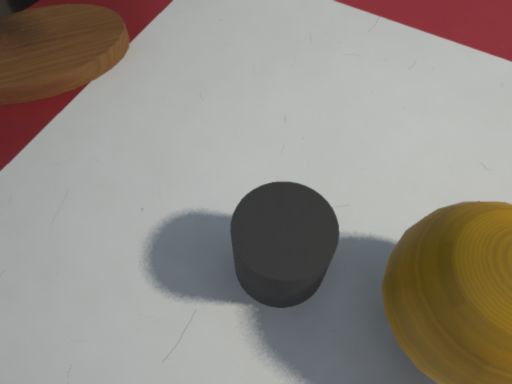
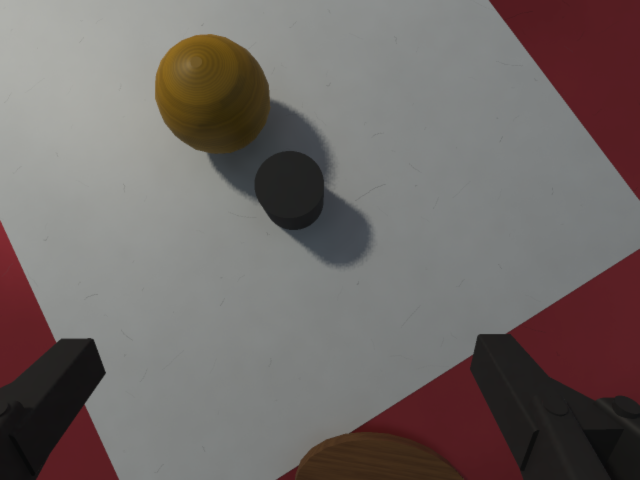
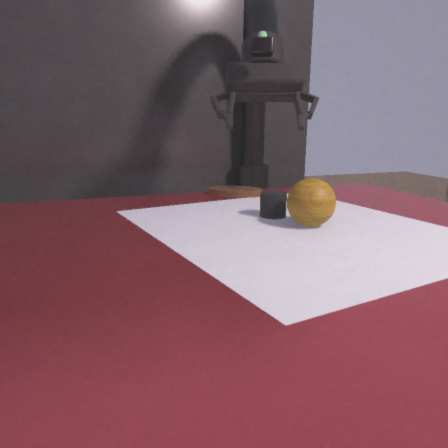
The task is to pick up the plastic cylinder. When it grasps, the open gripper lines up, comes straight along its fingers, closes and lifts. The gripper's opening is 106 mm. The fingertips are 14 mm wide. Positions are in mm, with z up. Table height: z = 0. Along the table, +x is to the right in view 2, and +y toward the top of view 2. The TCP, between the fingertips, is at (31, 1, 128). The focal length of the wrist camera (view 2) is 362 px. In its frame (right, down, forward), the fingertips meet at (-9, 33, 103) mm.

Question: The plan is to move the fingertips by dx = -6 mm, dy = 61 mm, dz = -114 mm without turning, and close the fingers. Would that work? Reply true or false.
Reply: false
